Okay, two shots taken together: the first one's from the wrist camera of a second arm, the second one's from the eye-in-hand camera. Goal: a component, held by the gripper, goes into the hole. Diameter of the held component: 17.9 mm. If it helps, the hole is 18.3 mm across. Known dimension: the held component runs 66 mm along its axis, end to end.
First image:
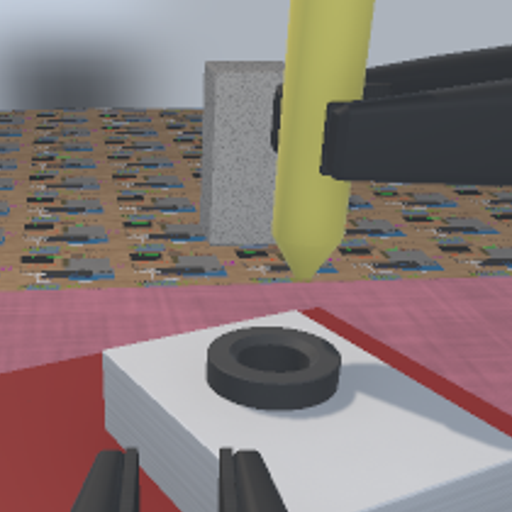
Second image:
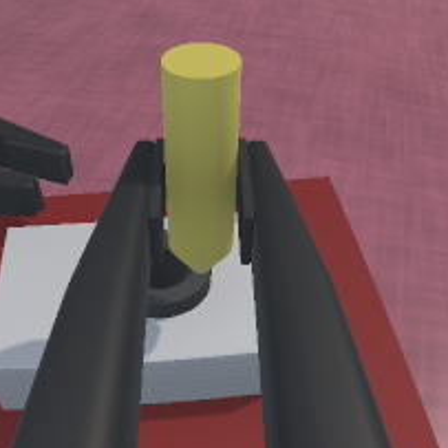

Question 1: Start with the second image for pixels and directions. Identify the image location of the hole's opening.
x=159, y=264
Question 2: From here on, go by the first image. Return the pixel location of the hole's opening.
x=274, y=352
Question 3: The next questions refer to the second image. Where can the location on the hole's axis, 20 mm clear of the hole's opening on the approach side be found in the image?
x=156, y=217
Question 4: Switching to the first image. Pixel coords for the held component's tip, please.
x=303, y=276
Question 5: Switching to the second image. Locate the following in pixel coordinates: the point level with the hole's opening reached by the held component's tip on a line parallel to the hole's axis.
x=201, y=297
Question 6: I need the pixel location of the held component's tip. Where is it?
x=201, y=268
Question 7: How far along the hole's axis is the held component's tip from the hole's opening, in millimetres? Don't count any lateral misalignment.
13.1 mm
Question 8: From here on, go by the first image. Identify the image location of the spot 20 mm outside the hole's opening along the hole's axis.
x=281, y=273
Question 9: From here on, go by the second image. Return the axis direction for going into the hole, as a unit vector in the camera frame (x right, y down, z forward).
[0.00, 0.79, 0.61]
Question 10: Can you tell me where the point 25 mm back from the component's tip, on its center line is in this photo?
x=201, y=202
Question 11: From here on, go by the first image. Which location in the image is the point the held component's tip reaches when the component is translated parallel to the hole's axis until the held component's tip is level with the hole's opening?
x=297, y=324
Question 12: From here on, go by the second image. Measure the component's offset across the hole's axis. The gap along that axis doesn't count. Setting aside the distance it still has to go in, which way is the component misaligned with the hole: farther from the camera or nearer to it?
Nearer
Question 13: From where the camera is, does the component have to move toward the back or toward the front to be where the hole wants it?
back
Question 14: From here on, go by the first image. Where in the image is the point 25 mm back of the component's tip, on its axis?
x=313, y=174
